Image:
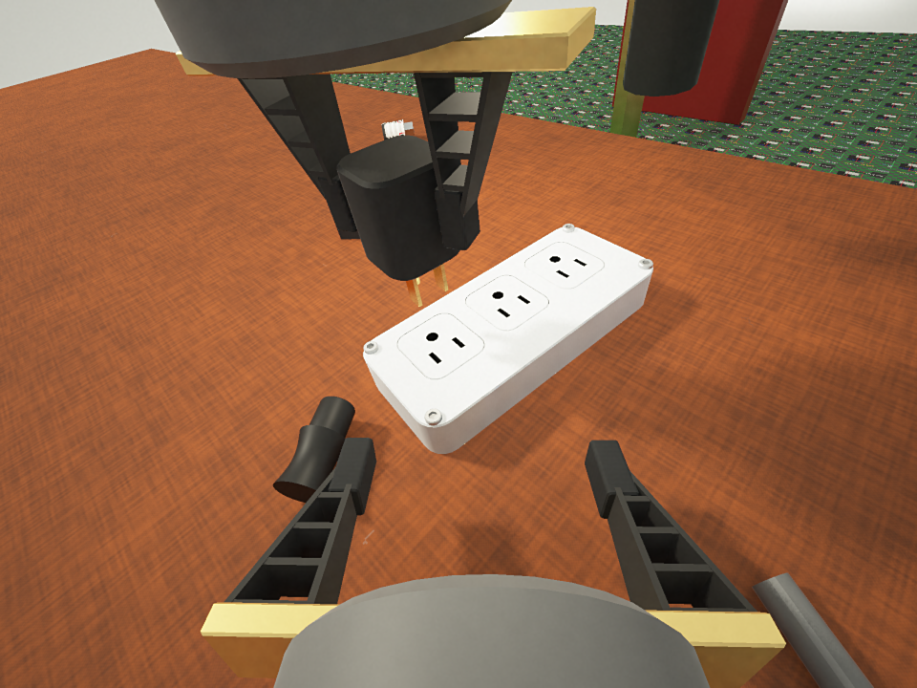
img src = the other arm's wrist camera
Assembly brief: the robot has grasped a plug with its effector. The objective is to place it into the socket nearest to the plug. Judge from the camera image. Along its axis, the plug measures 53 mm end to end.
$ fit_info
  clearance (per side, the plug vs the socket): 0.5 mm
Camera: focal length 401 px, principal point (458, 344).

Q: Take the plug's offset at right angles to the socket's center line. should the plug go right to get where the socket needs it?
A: yes

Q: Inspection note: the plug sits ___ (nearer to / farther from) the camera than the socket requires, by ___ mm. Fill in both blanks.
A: Farther from, 8 mm
